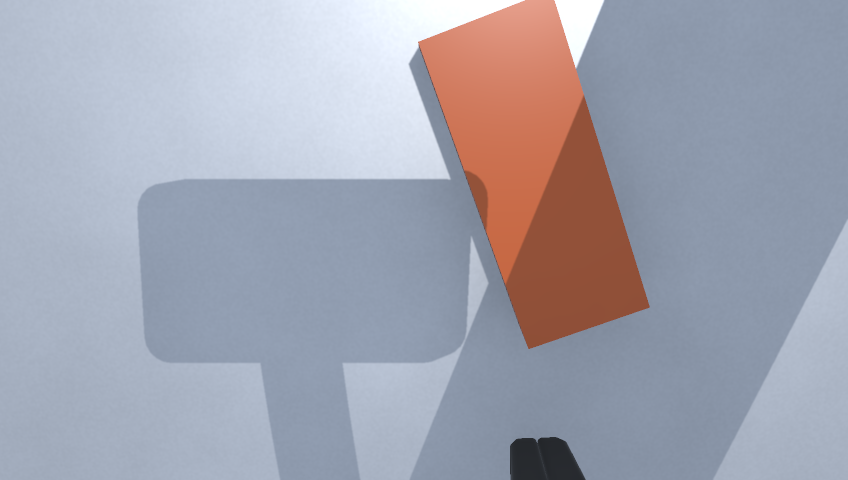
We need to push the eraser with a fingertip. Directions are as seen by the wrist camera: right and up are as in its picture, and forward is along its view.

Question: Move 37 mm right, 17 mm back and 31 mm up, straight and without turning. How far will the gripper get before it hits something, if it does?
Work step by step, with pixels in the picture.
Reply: Path of the gripper's tip: (536, 449) to (780, 293)
Height above the table: 5 mm to 15 mm
Nothing is in the way.
Answer: All the way
